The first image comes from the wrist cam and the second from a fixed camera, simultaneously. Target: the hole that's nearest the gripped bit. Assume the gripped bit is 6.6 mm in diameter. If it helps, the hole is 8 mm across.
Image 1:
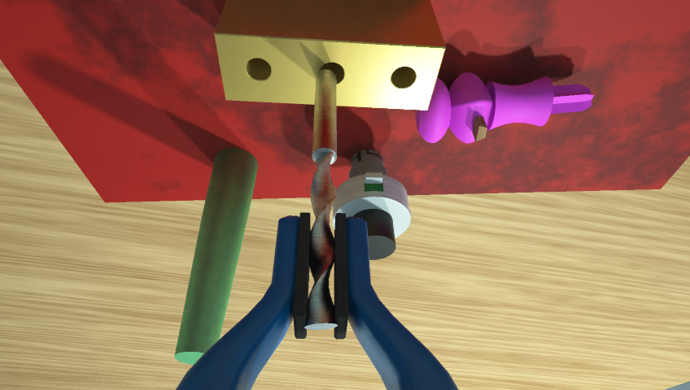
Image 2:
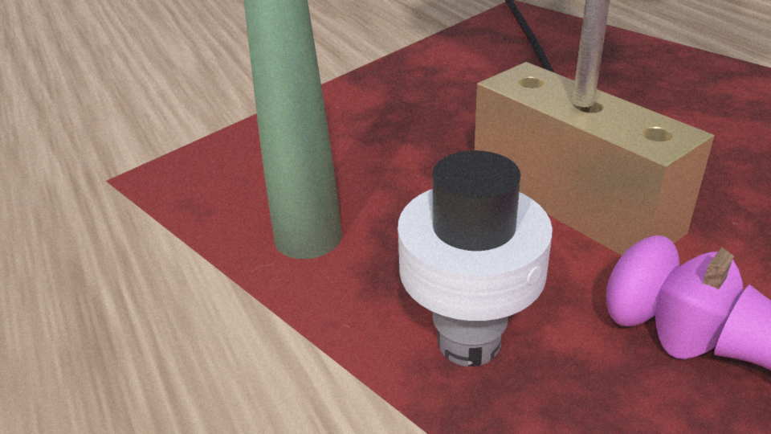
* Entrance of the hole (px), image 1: [331, 73]
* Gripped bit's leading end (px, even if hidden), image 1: [326, 77]
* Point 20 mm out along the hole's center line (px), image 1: [331, 112]
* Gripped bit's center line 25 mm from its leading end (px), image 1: [325, 127]
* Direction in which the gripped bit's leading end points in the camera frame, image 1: [-0.01, -0.77, 0.64]
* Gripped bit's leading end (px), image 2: [583, 103]
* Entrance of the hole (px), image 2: [589, 106]
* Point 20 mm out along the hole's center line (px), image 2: [598, 44]
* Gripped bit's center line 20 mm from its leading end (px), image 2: [591, 41]
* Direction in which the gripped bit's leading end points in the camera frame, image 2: [0.04, 0.80, 0.60]
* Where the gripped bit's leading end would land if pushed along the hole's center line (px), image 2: [582, 105]
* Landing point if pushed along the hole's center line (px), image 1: [326, 76]

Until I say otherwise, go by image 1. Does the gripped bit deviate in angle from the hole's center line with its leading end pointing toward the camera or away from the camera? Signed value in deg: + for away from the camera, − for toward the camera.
0

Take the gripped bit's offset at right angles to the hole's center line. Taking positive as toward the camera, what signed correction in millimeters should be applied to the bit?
+1 mm

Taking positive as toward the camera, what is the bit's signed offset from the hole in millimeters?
-1 mm

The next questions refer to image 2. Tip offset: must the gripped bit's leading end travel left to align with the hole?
No

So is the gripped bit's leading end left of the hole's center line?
Yes
